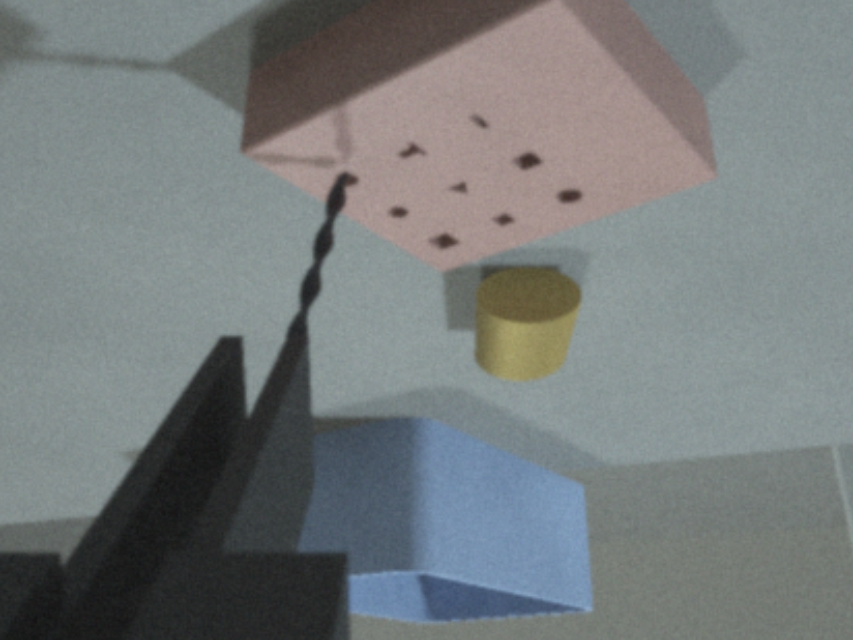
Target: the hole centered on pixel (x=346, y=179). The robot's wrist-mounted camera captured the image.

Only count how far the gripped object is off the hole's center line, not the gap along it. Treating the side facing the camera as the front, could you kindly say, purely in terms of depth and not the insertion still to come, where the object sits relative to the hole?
In front of it

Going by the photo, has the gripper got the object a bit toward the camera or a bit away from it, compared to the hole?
A bit toward the camera, 4.6 mm.

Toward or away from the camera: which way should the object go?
Away from the camera

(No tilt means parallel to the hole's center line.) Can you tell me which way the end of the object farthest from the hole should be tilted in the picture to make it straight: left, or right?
Right

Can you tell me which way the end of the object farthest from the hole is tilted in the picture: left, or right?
Left
